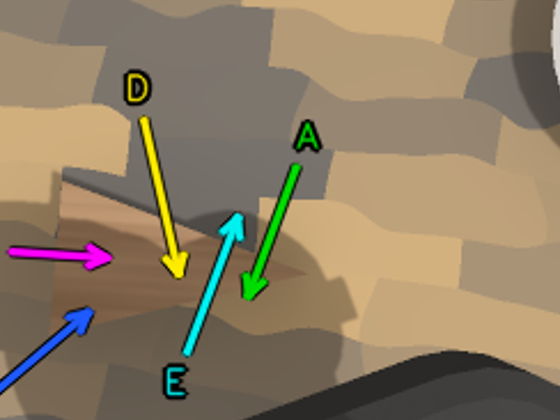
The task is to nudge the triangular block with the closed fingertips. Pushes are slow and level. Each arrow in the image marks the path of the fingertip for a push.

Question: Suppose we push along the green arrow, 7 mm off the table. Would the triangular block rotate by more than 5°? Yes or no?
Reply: Yes
